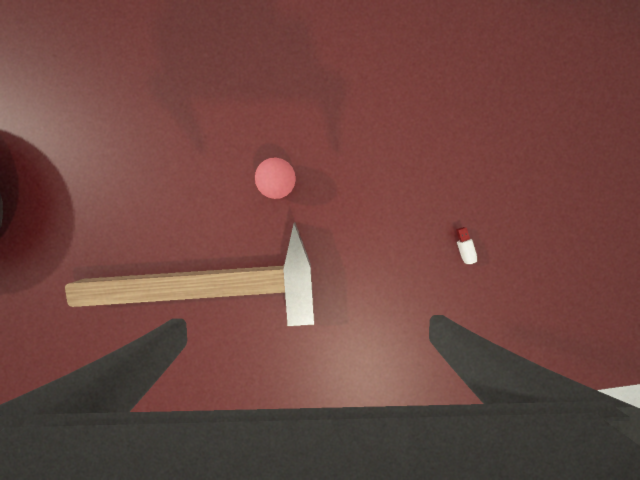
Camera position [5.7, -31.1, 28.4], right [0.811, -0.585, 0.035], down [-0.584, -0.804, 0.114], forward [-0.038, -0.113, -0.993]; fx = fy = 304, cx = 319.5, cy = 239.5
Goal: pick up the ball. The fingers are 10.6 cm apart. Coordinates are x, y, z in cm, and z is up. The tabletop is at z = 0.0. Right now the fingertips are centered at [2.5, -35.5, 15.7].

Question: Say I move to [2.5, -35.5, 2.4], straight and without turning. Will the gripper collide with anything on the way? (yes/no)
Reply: no

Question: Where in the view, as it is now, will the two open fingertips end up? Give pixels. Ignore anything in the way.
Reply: [248, 268] and [369, 267]

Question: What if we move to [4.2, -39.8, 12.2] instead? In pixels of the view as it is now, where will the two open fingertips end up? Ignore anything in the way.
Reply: [284, 348] and [470, 345]

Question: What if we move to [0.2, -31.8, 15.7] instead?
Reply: [88, 294] and [339, 292]

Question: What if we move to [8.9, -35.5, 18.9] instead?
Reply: [307, 258] and [628, 256]

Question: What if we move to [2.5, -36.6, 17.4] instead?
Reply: [186, 373] and [462, 368]

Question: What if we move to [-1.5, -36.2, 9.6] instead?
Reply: [181, 336] and [346, 334]

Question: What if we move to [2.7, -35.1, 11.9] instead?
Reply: [212, 295] and [402, 293]

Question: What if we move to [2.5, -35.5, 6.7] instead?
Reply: [236, 280] and [381, 279]

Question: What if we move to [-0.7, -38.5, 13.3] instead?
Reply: [192, 391] and [393, 387]
